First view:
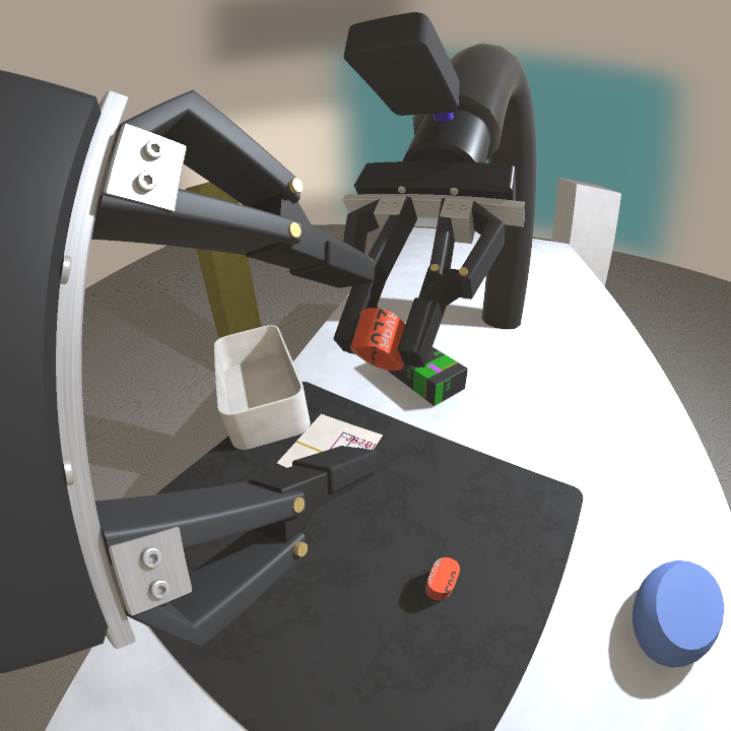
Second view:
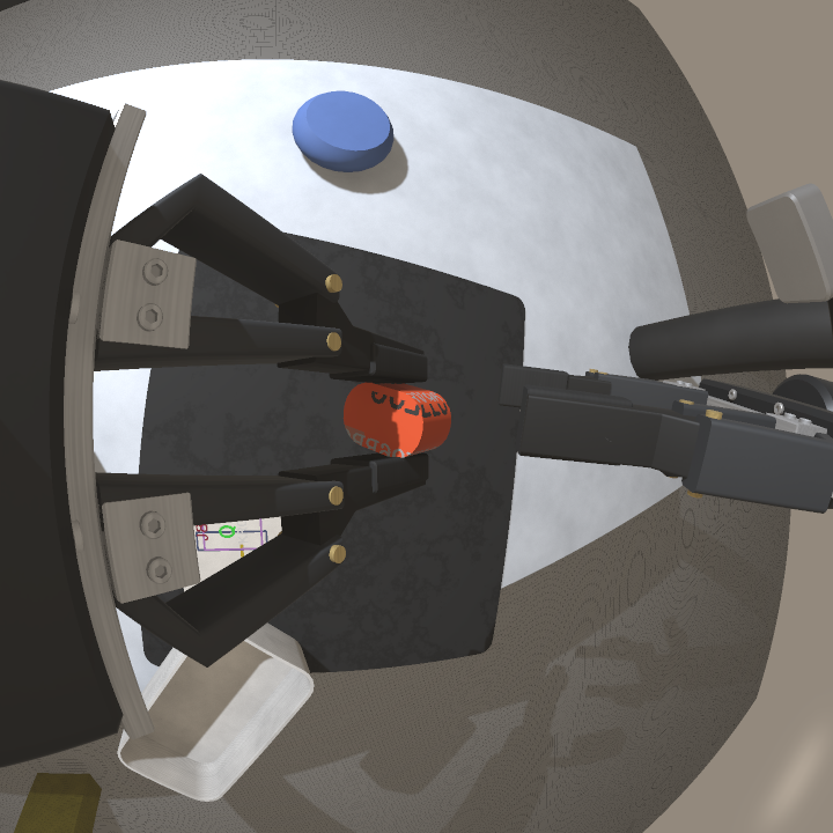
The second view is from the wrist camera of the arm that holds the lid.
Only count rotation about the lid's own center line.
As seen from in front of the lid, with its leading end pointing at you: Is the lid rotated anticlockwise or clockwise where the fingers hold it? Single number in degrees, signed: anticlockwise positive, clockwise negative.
16
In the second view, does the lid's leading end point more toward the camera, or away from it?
away
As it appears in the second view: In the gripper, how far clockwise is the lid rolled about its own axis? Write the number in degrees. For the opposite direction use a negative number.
16
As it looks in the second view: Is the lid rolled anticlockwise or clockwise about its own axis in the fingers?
clockwise
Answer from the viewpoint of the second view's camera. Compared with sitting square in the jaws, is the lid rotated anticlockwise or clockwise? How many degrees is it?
16° clockwise
